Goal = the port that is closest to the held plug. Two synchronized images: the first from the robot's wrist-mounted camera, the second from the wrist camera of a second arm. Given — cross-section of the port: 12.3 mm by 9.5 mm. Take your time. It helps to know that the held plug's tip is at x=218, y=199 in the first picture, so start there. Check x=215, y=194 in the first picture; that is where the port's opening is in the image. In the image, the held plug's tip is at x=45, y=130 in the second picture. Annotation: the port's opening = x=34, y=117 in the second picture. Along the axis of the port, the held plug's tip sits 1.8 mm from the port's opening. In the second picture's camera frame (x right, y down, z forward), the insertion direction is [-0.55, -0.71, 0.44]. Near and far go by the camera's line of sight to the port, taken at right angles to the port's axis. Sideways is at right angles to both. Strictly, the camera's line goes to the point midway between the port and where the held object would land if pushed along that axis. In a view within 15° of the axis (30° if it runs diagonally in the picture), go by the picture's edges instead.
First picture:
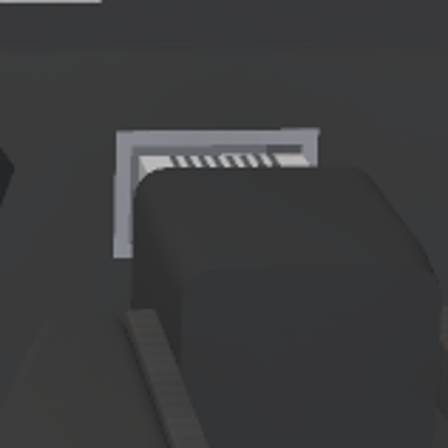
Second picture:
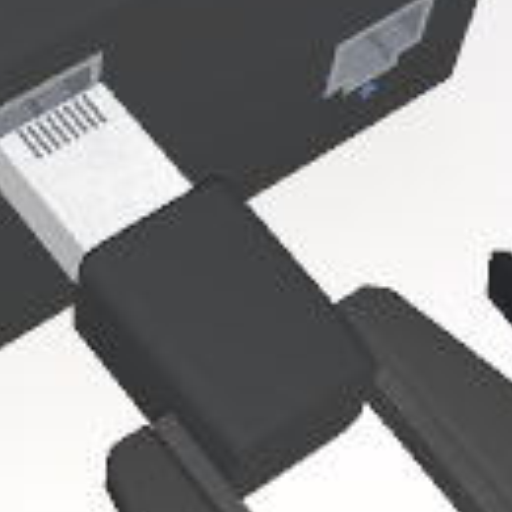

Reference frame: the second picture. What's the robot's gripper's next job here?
It's lined up and straight, so slide it straight in.
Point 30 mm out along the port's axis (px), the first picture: x=284, y=324
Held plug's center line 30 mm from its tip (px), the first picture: x=289, y=331
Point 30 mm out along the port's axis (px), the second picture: x=237, y=361
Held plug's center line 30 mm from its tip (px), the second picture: x=250, y=376
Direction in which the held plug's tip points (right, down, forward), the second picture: [-0.55, -0.71, 0.44]
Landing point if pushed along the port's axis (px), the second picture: x=34, y=116
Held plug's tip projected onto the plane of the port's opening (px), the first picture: x=215, y=192
